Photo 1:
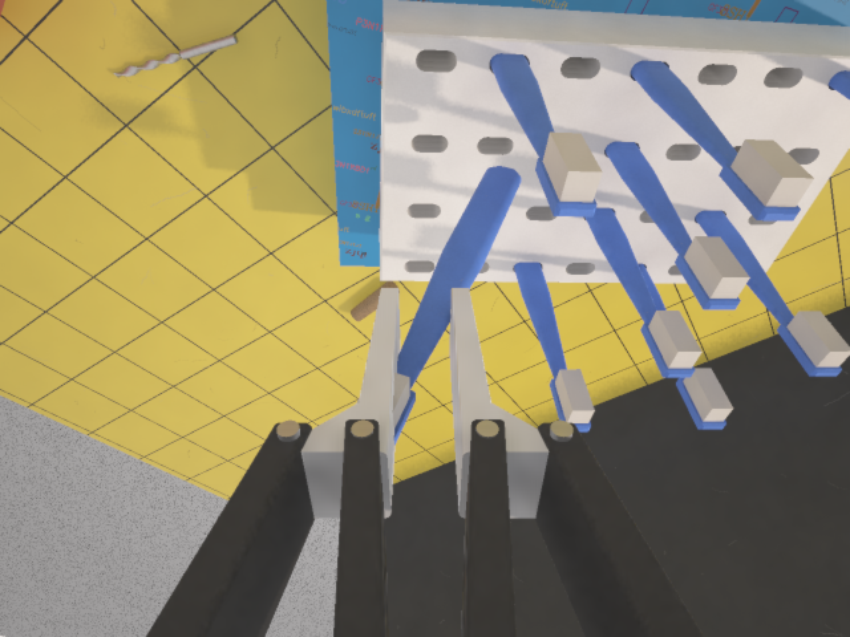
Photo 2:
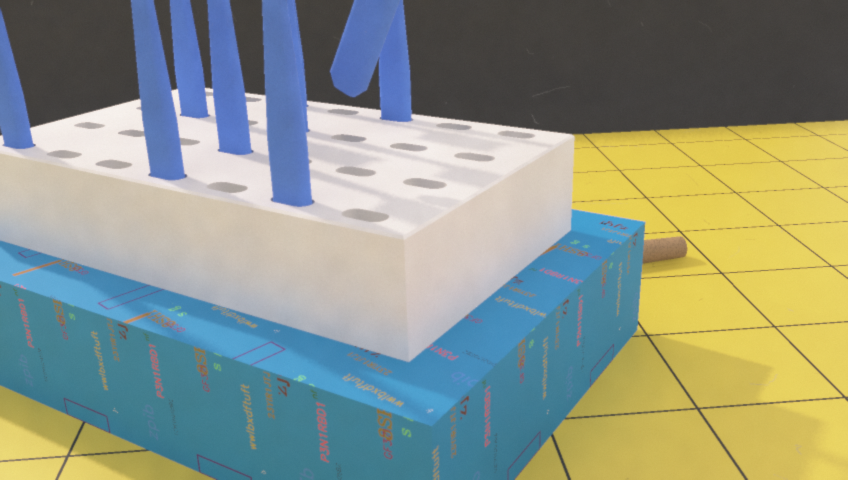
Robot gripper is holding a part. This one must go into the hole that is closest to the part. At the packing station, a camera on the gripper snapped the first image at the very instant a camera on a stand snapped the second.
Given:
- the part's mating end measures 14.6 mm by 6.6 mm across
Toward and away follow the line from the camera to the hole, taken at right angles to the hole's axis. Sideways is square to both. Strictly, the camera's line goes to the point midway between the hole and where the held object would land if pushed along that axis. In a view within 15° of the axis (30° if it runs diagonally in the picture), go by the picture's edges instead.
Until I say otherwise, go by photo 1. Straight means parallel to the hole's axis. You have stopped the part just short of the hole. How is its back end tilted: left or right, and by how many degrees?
Left, 24°

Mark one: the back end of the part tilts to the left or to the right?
left

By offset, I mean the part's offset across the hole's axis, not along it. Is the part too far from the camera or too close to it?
Too close to the camera, by 5 mm.
